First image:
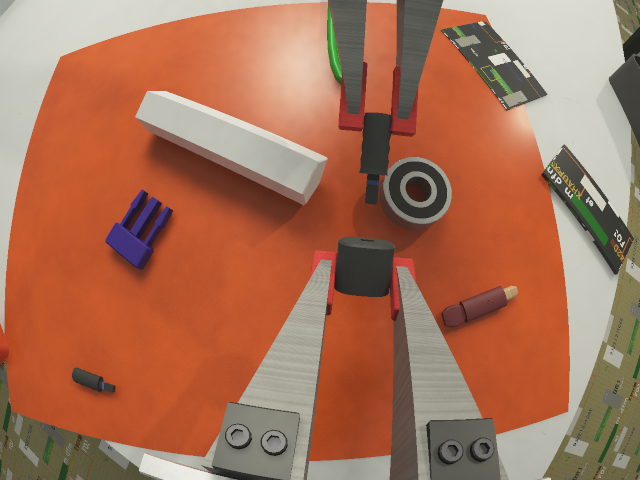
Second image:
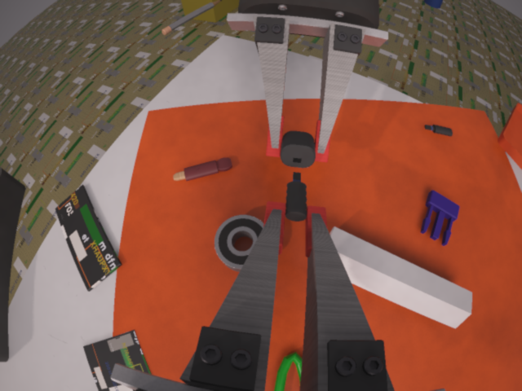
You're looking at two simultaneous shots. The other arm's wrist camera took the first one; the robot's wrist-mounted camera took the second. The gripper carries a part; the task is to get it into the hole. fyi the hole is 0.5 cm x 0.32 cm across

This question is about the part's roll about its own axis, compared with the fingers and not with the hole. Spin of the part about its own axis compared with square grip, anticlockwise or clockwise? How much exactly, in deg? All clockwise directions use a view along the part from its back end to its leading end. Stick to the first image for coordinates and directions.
Unclear from this view: probably between 33.0 degrees clockwise and 6.0 degrees anticlockwise. A closer look or another angle would help.

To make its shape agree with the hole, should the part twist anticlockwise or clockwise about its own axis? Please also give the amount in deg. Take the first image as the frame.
Can't tell exactly from this view: somewhere between 14.0 degrees clockwise and 24.0 degrees anticlockwise. I'd look again from closer, or from another side.
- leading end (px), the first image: [370, 203]
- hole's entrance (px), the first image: [367, 240]
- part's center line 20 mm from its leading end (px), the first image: [375, 150]
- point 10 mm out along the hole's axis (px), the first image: [369, 214]
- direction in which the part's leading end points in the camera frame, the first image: [-0.08, 0.98, 0.20]
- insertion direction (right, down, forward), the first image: [-0.08, 0.98, 0.20]
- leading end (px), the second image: [296, 174]
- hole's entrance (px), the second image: [297, 160]
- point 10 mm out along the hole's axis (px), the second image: [297, 170]
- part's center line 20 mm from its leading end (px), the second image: [296, 197]
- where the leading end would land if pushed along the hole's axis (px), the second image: [297, 160]
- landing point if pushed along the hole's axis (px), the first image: [367, 240]
